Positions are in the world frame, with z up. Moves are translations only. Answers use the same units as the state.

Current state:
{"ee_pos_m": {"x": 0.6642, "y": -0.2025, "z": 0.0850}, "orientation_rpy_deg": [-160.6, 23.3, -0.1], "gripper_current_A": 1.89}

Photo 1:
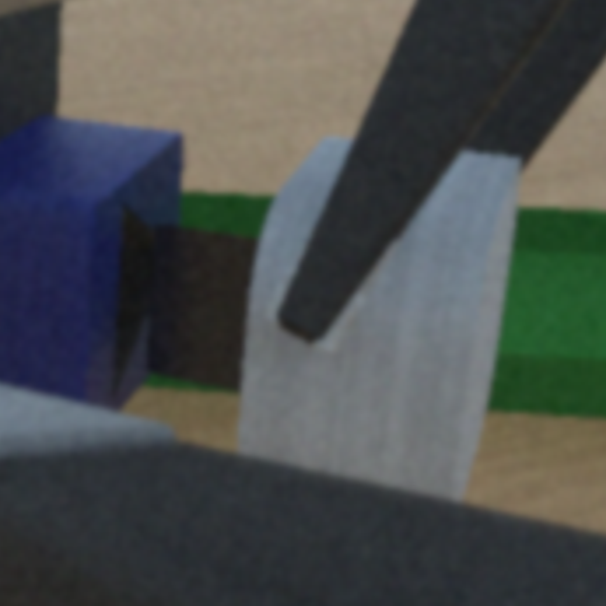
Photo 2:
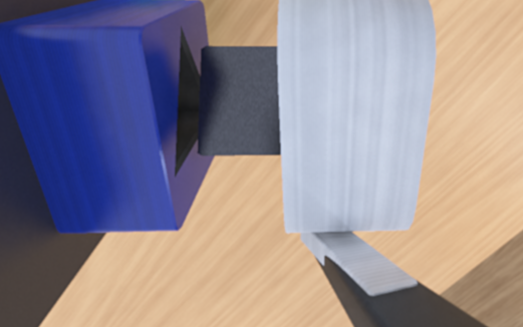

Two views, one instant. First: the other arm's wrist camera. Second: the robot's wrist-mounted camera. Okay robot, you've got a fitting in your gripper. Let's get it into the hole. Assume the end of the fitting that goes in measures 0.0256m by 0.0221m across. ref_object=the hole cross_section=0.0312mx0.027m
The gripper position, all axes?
{"x": 0.6642, "y": -0.2025, "z": 0.0850}
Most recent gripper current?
1.89 A
